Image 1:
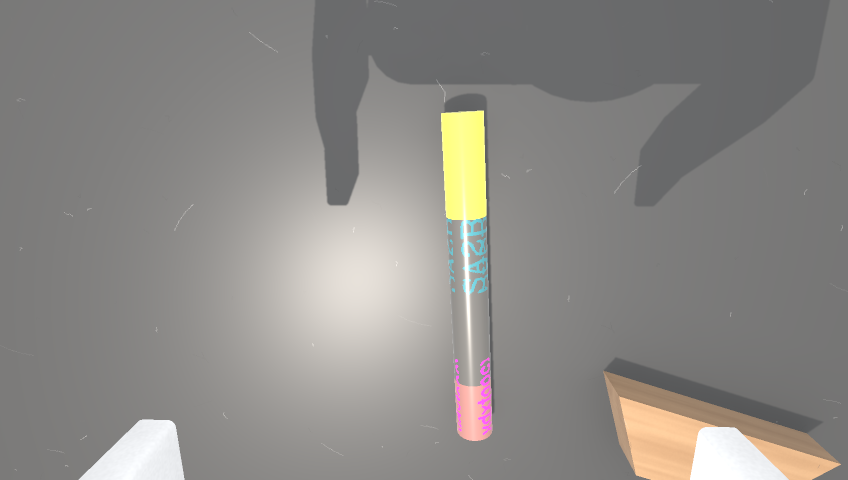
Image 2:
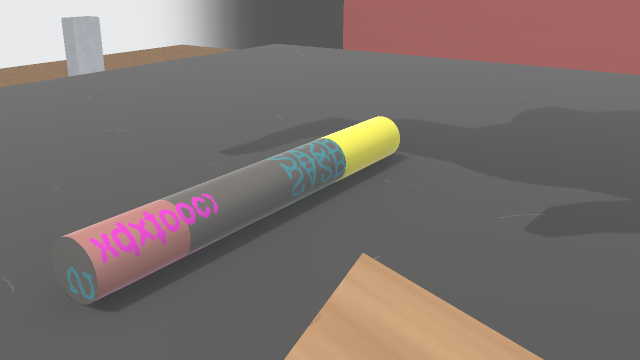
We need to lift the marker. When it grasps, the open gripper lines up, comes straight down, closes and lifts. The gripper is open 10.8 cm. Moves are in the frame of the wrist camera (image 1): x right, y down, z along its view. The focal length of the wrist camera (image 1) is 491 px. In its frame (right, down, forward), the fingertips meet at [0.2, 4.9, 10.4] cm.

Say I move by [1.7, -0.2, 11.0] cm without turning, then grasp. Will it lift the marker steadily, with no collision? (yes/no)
yes
